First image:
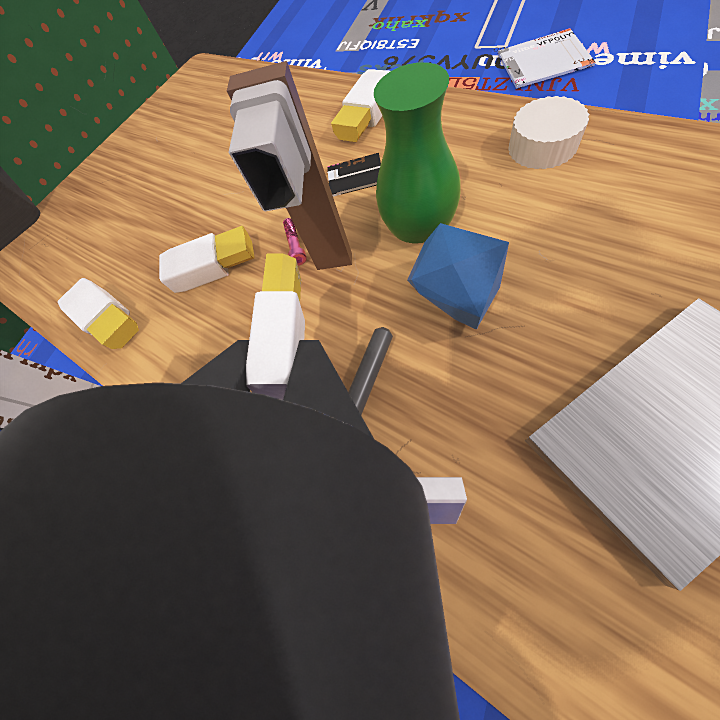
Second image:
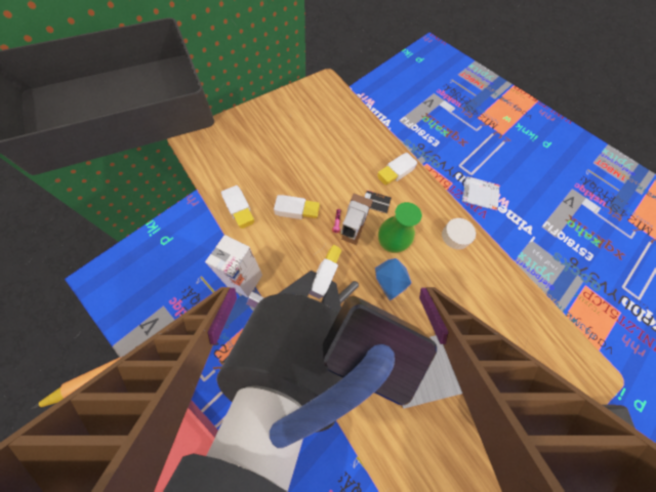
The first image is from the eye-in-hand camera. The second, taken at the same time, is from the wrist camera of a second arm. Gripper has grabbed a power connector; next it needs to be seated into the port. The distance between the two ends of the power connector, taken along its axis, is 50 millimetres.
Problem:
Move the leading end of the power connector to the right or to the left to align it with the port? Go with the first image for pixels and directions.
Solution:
Left
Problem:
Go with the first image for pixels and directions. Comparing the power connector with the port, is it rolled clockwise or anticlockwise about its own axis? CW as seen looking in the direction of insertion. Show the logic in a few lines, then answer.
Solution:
Across its tip, its midline runs from [272, 269] to [298, 269]
Matched to the port, that would run from [273, 271] to [298, 267]
So it's rolled about 12° clockwise
Answer: Clockwise
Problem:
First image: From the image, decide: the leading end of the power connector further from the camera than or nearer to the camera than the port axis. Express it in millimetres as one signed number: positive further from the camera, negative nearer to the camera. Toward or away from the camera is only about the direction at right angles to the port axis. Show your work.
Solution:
The first image: tip at [285, 269], port at [267, 180]
The second image: tip at [335, 249], port at [348, 232]
Let g be the gap along the axis, d the offset away from the first image's camera, and s the offset to the right in the first image
s ≈ 8.9 mm
In the first image it looks 28.1 mm out along the axis: 0.65 g + 0.76 d - 0.04 s = 28.1
In the second image it looks 21.1 mm out along the axis: 0.89 g + 0.41 d + 0.19 s = 21.1
Solving: g = 7.5 mm, d = 31.0 mm
Answer: 31.0
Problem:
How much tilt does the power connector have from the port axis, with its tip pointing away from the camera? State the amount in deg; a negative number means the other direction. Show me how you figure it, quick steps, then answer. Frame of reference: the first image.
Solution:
If it were straight, the power connector would be seen about 52° from end-on
It's seen about 52° from end-on
Its back end leans 52 - 52 = 0°
Answer: 0
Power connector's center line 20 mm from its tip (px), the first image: [281, 314]
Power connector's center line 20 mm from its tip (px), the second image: [327, 267]
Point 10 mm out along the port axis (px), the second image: [344, 241]
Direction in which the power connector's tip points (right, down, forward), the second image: [0.39, -0.84, 0.39]
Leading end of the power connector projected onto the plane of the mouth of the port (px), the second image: [338, 243]
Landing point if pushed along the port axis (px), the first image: [287, 253]
